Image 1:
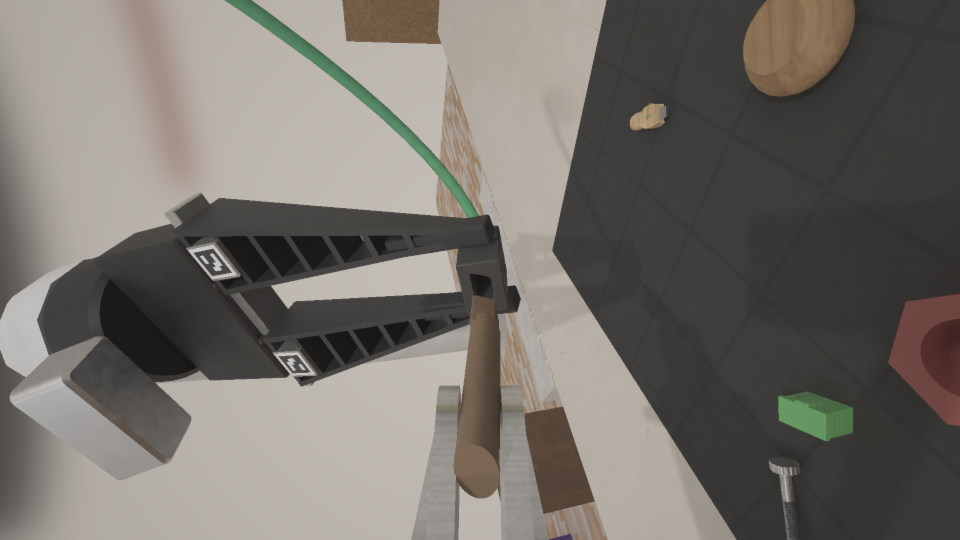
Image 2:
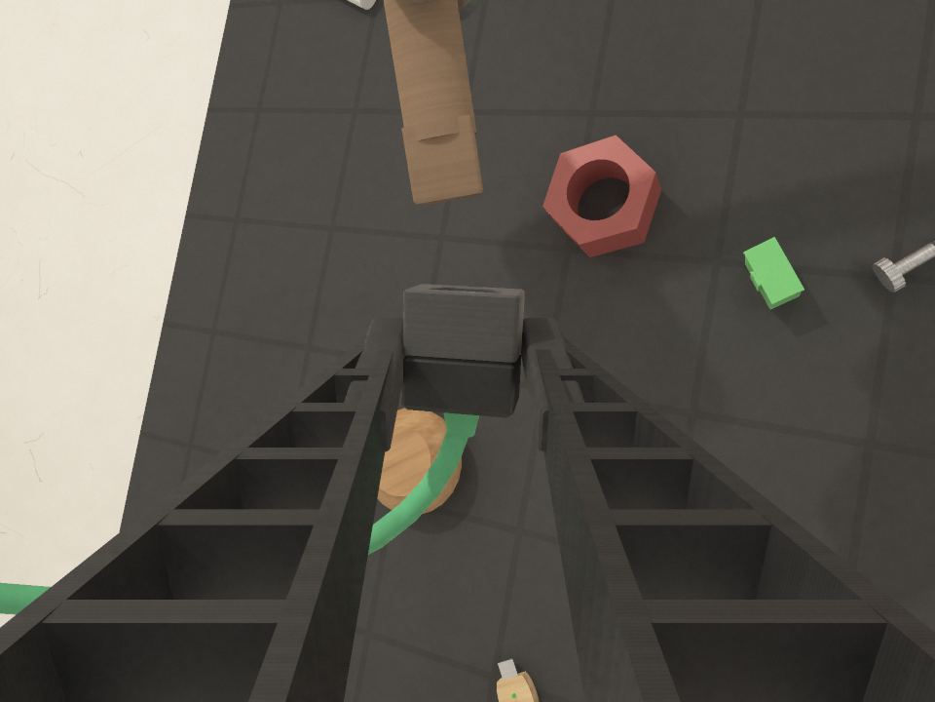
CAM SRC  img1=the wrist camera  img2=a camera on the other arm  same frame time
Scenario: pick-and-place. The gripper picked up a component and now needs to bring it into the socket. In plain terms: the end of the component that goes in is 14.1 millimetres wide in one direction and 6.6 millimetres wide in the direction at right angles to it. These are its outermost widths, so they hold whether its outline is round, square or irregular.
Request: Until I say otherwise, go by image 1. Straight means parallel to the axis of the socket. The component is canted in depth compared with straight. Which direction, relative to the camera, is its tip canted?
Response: Away from the camera

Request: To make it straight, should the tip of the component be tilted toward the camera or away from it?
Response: The tip should be tilted 11° toward the camera.

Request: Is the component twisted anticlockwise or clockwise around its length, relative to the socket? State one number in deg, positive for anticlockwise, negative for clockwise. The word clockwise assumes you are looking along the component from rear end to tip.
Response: -1

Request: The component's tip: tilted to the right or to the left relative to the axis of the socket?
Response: right

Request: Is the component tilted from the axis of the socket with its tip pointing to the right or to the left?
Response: right

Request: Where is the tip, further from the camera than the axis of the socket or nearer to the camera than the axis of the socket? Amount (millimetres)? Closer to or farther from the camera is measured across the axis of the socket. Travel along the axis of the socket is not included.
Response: nearer, 4.5 mm

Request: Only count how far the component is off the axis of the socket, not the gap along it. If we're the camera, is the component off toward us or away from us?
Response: toward us

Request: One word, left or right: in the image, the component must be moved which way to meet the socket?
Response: left

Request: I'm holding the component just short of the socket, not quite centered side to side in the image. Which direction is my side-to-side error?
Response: Rightward.

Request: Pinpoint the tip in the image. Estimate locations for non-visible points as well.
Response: (486, 313)

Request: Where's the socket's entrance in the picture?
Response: (483, 289)

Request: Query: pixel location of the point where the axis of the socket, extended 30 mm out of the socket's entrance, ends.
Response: (481, 353)

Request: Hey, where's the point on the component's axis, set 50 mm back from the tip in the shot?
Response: (478, 436)

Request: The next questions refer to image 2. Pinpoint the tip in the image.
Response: (451, 199)

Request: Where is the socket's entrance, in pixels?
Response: (466, 289)

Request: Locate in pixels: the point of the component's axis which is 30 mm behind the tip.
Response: (426, 43)

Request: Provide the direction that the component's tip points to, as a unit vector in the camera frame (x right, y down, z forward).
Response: [0.15, 0.98, 0.14]

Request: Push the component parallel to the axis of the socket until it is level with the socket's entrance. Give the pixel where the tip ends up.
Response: (448, 287)

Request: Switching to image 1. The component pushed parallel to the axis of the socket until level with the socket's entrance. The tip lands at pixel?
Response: (487, 278)

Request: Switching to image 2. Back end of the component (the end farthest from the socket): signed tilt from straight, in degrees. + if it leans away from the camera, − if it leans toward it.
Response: 2°

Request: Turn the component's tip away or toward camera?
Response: away
